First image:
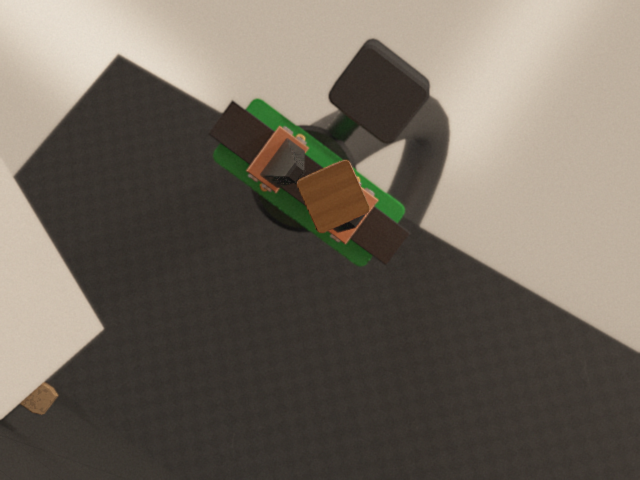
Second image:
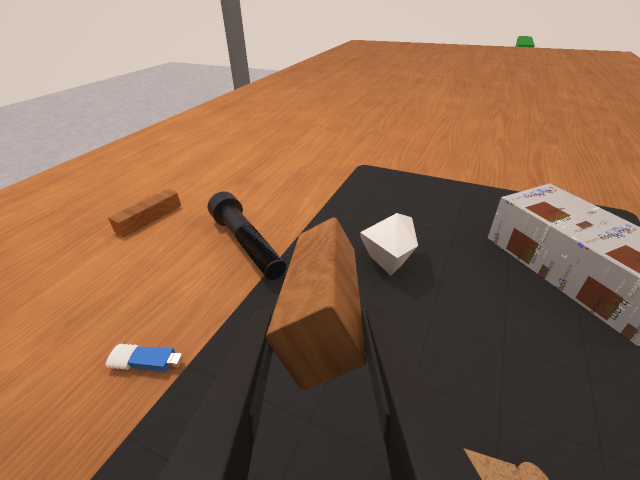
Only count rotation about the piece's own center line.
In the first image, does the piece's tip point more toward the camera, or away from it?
toward
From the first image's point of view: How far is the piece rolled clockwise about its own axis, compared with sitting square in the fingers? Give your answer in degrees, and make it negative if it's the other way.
+29
